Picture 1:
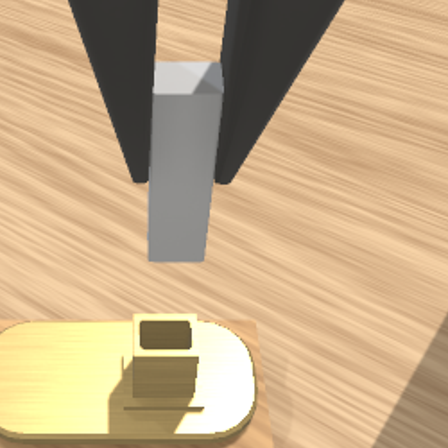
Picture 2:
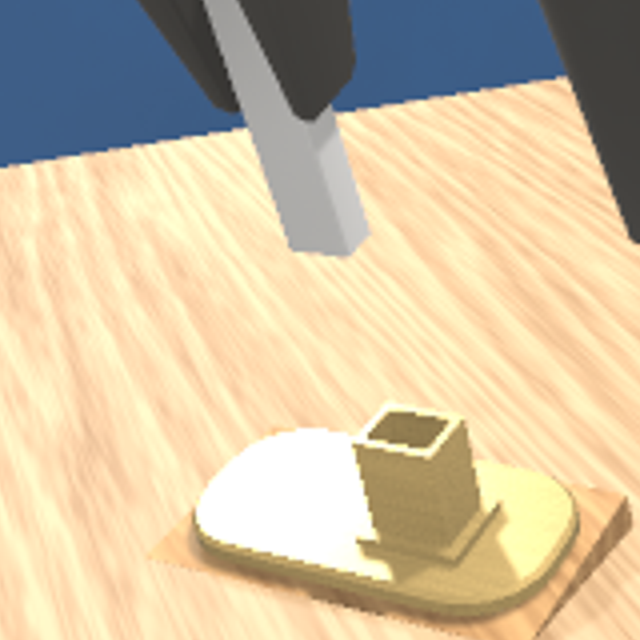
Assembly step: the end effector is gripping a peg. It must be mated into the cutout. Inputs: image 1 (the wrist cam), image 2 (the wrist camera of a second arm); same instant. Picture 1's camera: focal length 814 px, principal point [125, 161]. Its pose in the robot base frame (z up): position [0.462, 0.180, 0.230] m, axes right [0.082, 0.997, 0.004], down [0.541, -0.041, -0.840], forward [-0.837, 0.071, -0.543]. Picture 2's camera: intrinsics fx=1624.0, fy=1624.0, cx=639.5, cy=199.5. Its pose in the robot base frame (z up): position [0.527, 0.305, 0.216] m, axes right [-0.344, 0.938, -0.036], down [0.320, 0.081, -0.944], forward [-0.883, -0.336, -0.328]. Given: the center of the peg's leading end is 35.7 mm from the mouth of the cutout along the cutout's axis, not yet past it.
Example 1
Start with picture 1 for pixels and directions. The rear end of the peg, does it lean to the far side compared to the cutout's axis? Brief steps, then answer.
If it were straight, the peg would be seen about 40° from end-on
It's seen about 35° from end-on
Its rear end leans 40 - 35 = 5° to the near side, so its leading end points to the far side
Answer: no
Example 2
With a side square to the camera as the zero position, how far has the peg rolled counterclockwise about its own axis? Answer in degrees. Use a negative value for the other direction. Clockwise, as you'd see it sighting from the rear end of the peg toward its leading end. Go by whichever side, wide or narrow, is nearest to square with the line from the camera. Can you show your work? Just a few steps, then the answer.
Across its leading end, its midline runs from [147, 246] to [203, 247]
Square to the camera, that would run from [147, 244] to [203, 249]
So it's rolled about 5° counterclockwise
Answer: +5
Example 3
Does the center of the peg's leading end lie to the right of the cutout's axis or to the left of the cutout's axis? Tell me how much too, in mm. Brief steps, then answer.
Leading end at [175, 247], cutout at [165, 334]
Gap along the axis ≈ 35.7 mm
Pushed straight in, it lands at [167, 363]
Its miss has a component of 3.5 px right
Scale that way ≈ 4.98 px/mm
Offset = 3.5 / 4.98 = 0.7 mm
Answer: 0.7 mm right
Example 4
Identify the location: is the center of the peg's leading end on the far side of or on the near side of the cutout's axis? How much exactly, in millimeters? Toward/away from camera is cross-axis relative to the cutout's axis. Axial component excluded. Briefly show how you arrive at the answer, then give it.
Picture 1: leading end at [175, 247], cutout at [165, 334]
Picture 2: leading end at [330, 240], cutout at [408, 429]
Let g be the gap along the axis, d the offset away from picture 1's camera, and s the offset to the right in picture 1
s ≈ 0.7 mm
In picture 1 it looks 14.5 mm out along the axis: 0.56 g + 0.83 d = 14.5
In picture 2 it looks 26.0 mm out along the axis: 0.82 g + 0.41 d - 0.4 s = 26.0
Solving: g = 35.2 mm, d = -6.3 mm
Answer: 6.3 mm to the near side
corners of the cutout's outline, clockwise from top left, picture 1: [139, 319], [190, 319], [192, 350], [139, 350]
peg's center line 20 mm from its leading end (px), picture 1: [180, 169]
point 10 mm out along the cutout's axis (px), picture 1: [167, 305]
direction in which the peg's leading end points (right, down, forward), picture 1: [0.01, 0.66, 0.75]
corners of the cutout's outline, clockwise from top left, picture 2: [389, 408], [452, 419], [427, 450], [362, 438]
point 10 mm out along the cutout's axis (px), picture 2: [394, 372]
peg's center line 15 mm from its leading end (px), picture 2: [298, 143]
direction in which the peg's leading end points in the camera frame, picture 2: [0.16, 0.82, 0.55]
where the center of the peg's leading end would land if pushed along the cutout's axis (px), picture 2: [383, 458]
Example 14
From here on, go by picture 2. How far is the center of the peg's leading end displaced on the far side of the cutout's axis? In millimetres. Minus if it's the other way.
-5.3
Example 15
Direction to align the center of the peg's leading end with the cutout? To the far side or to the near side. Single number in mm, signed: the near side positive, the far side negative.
-5.3
